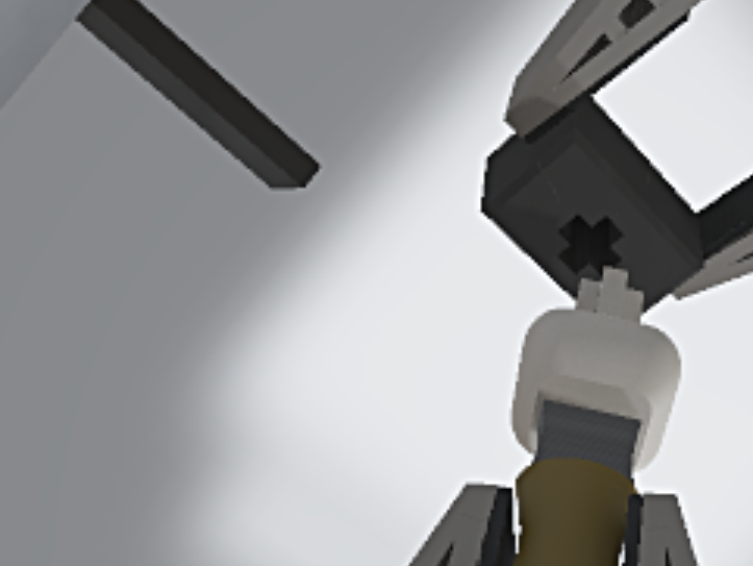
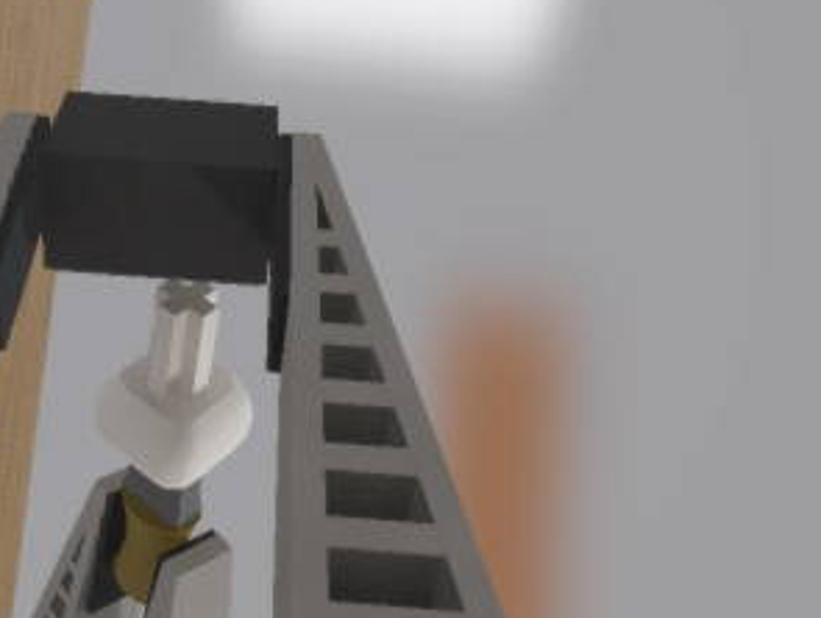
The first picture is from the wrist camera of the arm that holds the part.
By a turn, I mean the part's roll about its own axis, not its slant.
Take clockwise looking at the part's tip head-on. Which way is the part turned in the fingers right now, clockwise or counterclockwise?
counterclockwise
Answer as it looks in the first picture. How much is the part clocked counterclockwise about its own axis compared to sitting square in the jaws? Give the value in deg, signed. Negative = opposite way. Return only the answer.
-11
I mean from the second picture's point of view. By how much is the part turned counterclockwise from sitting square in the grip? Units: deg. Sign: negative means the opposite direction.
11
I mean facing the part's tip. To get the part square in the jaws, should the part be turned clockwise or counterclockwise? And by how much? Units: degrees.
11 degrees clockwise
